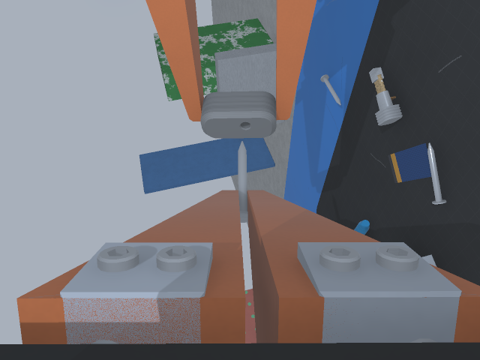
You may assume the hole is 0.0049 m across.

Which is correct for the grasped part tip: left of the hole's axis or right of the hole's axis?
left

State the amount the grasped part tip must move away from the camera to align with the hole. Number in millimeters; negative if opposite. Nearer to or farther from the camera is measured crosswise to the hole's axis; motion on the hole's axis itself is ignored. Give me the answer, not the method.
-0.1

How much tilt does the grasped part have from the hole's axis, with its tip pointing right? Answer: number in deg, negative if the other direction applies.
-3
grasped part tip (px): x=242, y=141
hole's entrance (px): x=245, y=126
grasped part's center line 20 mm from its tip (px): x=242, y=175
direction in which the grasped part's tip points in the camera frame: [-0.01, -0.84, 0.55]
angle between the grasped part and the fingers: 45 degrees
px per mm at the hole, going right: 2.0
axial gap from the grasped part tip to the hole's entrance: 9.9 mm
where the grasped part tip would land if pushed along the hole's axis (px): x=243, y=126
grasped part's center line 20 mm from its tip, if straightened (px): x=240, y=175
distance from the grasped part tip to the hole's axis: 1.3 mm
